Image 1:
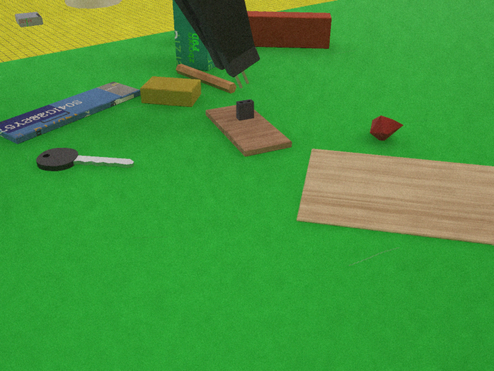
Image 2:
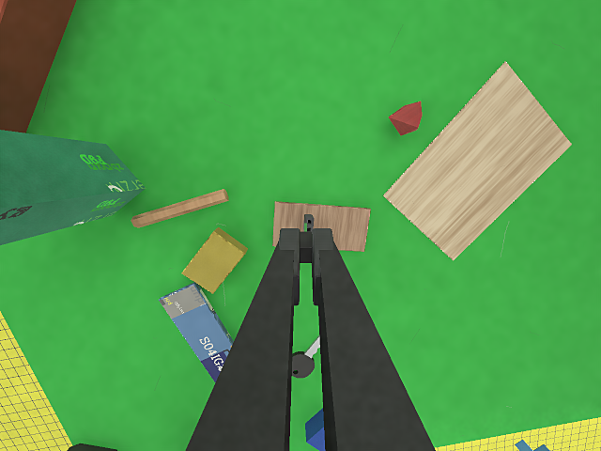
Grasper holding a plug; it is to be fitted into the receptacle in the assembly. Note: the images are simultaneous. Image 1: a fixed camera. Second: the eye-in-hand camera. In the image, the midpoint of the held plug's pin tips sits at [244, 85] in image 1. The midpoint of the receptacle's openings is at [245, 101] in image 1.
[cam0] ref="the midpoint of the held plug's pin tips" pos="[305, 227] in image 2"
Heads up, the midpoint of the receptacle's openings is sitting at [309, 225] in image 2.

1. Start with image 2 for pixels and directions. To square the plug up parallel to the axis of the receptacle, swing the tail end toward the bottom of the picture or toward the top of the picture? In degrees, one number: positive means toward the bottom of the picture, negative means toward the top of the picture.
-23
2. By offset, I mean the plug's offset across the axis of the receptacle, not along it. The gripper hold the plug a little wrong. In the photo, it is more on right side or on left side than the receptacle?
Left side
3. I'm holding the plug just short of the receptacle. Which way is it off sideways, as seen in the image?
Left.
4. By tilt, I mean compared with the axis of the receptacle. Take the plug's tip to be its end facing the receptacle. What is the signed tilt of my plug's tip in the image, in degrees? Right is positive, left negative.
3°
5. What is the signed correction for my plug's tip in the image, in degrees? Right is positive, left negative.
-3°
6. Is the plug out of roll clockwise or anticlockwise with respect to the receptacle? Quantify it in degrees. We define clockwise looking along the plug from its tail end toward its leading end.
Anticlockwise, 5°
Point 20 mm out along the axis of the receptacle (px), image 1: [245, 71]
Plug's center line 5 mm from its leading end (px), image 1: [241, 78]
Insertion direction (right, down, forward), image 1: [-0.01, 0.86, 0.52]
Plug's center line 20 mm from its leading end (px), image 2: [305, 251]
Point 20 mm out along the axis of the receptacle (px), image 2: [312, 234]
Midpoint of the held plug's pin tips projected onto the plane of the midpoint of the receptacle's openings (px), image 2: [304, 224]
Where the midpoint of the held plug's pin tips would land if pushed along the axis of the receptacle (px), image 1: [244, 99]
